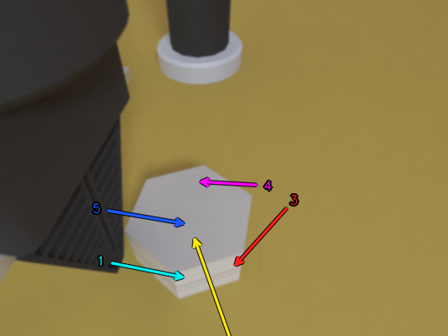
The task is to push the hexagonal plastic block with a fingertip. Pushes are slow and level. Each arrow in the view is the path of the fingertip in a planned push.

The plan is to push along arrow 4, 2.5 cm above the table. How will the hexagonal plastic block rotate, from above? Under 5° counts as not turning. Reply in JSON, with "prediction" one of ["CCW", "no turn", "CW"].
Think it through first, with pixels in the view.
The push goes from (256, 184) to (201, 181).
In the view, it goes mostly left.
The center of mass is at (192, 229). Projected to the push's height, it's at (191, 222).
The push's line passes above the center of mass.
Pushing left, above the center of mass, turns it counterclockwise.
Answer: {"prediction": "CCW"}
